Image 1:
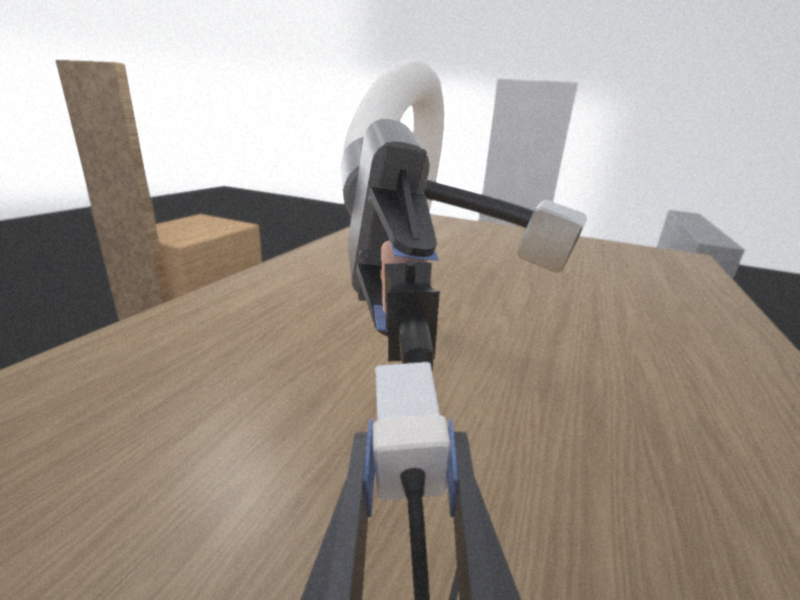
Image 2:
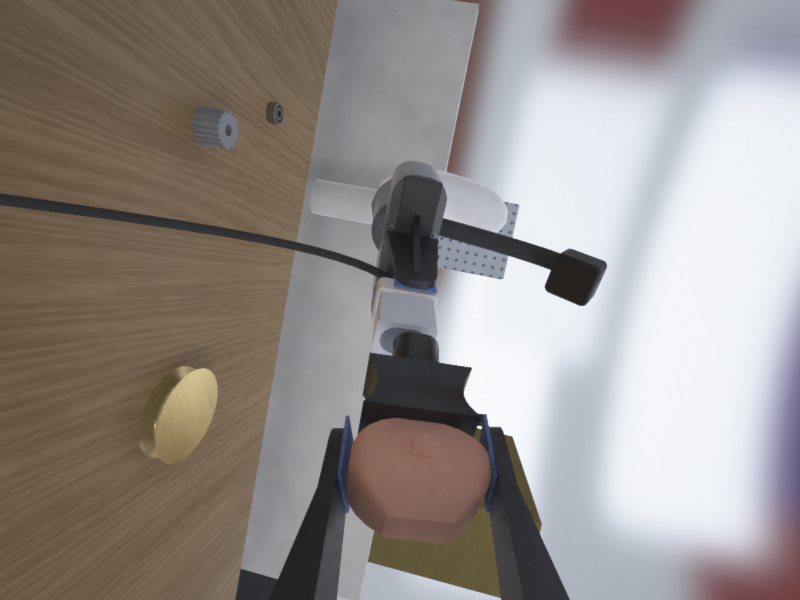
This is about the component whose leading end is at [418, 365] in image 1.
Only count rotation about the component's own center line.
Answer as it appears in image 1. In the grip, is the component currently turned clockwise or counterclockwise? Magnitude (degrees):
counterclockwise, 12 degrees

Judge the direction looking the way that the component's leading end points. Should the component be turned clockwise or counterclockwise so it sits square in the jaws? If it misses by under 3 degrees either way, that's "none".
counterclockwise
